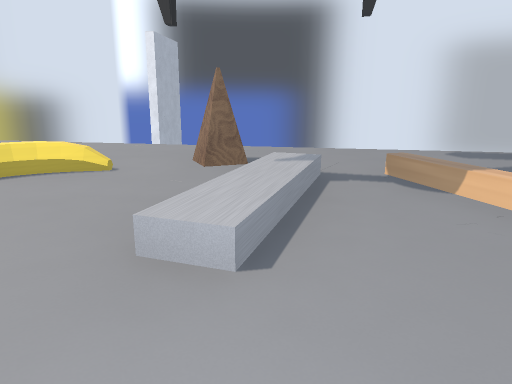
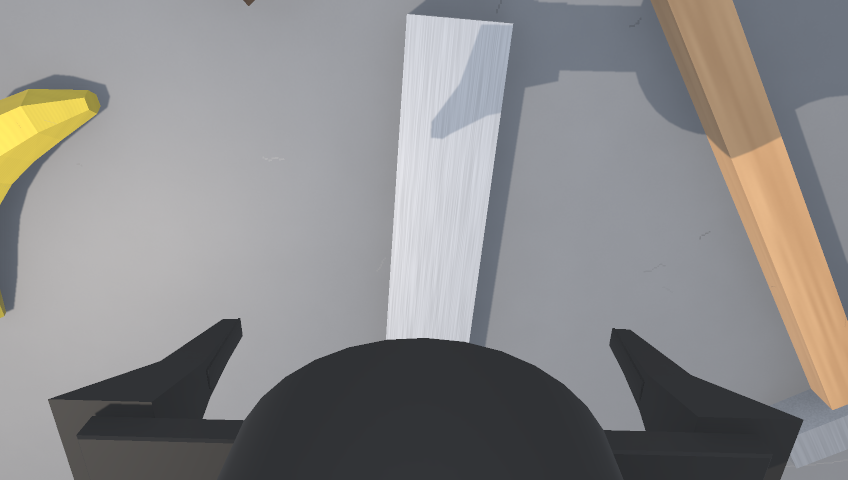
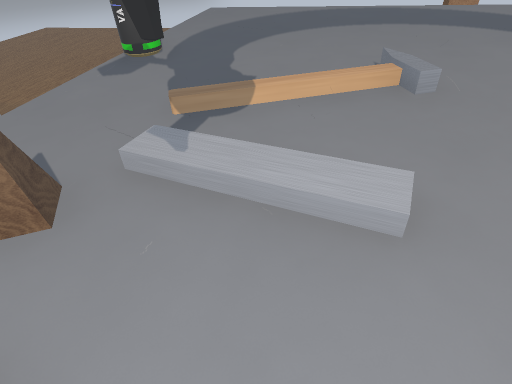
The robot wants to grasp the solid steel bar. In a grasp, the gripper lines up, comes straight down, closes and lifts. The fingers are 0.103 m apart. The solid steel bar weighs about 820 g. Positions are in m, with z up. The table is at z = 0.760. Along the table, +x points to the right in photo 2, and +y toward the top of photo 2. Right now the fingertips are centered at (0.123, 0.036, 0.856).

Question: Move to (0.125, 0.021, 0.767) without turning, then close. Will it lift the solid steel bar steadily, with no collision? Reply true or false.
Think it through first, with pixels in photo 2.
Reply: Open fingertips: (317, 245) and (549, 251)
Their height above the table: 0.007 m
Way in: clear.
The fingers overlap it by 0.008 m from their tips.
Width at the pads: 0.038 m
Once gripped, the pads press on it head-on.
Weight: about 820 g
Center of mass: (437, 238), 0.005 m horizontally from the middle of where it's gripped
The pads can hold that.
Answer: true

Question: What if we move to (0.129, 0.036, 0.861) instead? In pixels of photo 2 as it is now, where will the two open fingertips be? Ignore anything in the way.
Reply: (257, 337) and (638, 346)

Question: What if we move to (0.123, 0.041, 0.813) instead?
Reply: (281, 245) and (576, 252)

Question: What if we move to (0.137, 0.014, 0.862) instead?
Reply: (293, 401) and (654, 411)

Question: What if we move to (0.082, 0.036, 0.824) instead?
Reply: (151, 273) and (457, 280)

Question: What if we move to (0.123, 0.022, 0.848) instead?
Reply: (256, 349) and (596, 358)

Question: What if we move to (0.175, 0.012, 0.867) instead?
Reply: (426, 421) and (799, 431)

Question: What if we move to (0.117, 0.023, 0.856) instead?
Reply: (227, 362) and (583, 372)
